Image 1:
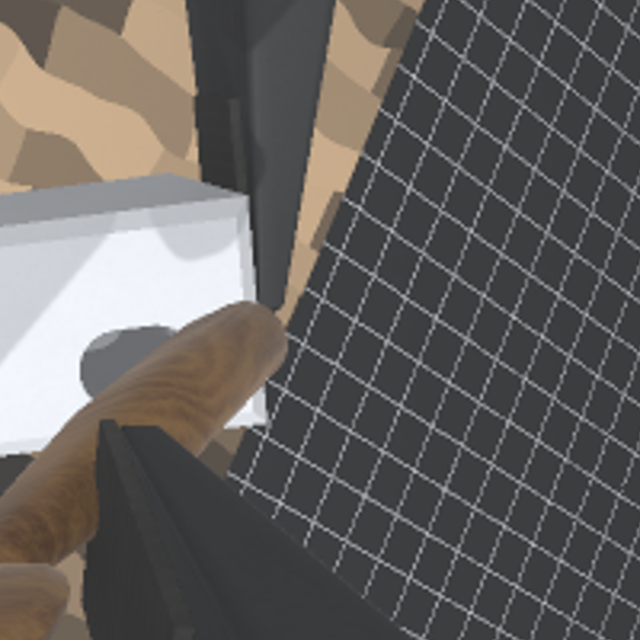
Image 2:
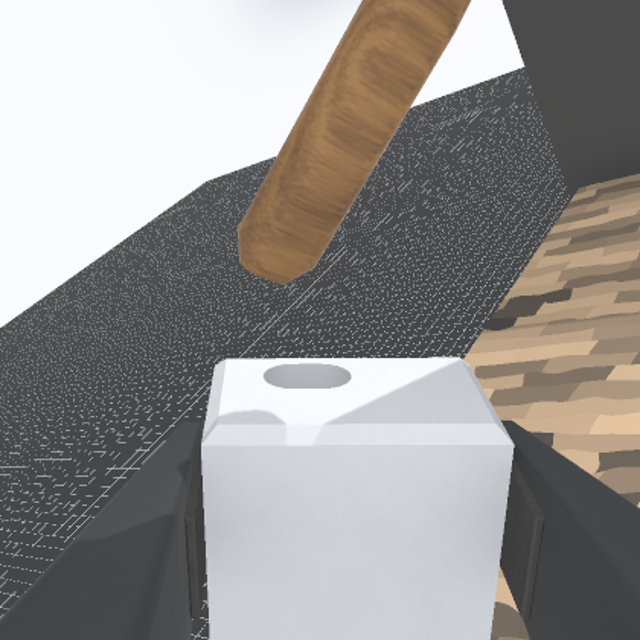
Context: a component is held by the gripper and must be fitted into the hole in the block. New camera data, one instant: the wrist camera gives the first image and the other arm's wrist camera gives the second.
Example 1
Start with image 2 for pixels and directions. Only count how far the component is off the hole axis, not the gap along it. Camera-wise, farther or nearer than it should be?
Nearer
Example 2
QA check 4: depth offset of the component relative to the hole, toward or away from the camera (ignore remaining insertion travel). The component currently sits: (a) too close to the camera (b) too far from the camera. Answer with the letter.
a
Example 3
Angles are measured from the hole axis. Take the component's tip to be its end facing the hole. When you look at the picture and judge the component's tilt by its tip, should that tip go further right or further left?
The tip should go further right.
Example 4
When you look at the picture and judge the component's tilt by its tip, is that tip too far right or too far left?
The tip is too far left.
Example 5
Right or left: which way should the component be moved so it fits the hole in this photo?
right
